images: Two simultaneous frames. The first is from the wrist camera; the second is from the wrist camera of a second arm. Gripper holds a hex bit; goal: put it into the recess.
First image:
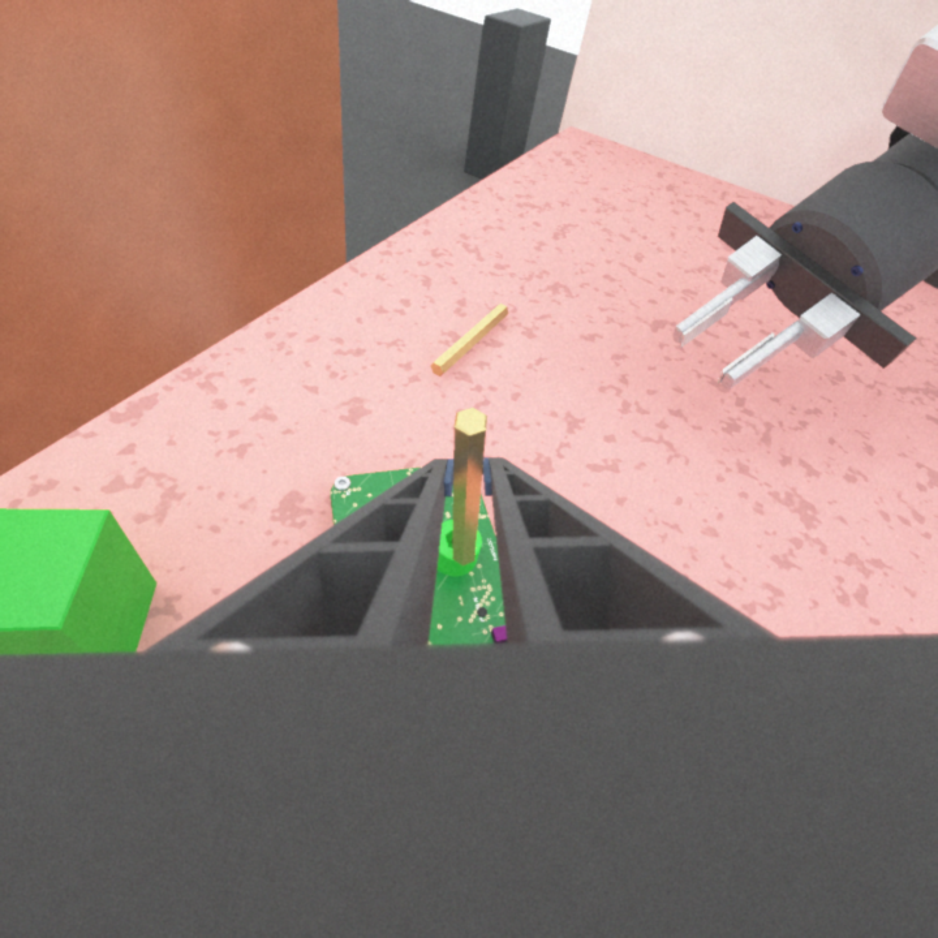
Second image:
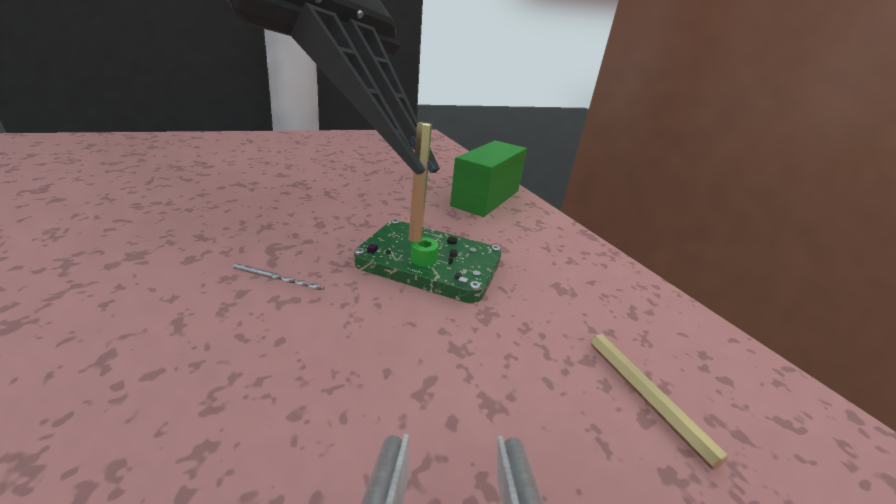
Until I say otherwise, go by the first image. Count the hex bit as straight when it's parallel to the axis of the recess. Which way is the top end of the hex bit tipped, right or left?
It's tipped left.

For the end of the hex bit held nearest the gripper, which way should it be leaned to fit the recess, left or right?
right

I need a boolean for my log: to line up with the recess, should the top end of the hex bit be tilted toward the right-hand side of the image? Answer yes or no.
yes

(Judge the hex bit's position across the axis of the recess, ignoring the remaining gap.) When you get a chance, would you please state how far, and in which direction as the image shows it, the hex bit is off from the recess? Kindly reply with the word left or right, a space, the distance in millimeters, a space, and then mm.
right 3.6 mm

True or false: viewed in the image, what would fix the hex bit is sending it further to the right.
False

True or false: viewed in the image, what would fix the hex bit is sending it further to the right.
False

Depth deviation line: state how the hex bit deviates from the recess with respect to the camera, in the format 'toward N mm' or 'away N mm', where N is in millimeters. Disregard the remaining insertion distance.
toward 6.3 mm

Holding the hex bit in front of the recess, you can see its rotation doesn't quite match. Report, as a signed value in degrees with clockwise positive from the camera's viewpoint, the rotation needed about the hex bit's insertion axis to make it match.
-20 degrees

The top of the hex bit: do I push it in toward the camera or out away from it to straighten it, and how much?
Out away from the camera, 5 degrees

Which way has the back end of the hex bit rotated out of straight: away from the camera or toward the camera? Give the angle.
Toward the camera, 5°

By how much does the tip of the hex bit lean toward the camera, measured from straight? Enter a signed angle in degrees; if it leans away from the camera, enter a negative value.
-5°
